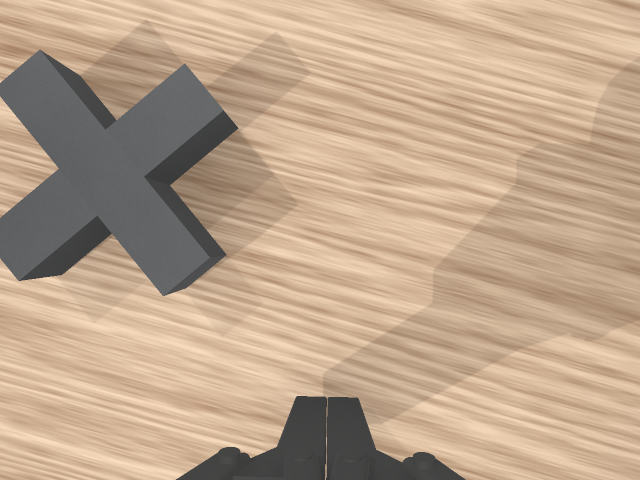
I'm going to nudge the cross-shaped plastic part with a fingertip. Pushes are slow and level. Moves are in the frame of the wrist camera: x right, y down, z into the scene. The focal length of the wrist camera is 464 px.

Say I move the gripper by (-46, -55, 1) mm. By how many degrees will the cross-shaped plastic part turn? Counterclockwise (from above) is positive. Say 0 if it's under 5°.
0
